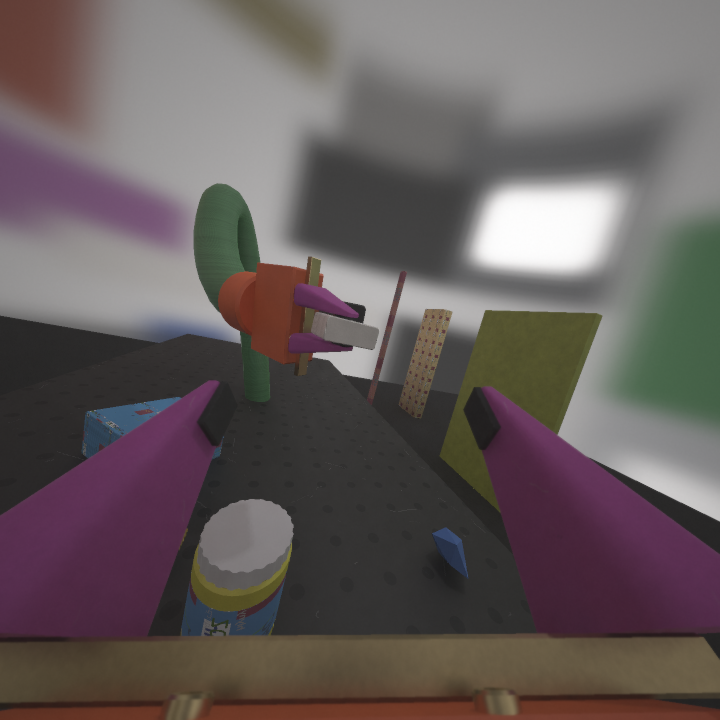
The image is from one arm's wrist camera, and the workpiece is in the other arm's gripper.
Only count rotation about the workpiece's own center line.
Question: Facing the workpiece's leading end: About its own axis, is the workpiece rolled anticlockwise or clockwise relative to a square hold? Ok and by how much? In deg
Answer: 6° clockwise
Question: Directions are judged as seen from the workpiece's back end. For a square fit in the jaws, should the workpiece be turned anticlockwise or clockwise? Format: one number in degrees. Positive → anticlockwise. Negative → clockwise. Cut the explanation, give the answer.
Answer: -6
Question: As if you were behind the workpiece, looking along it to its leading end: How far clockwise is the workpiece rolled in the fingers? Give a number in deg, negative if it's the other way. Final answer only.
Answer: -6
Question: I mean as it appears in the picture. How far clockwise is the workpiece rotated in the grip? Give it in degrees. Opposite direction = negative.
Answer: 6
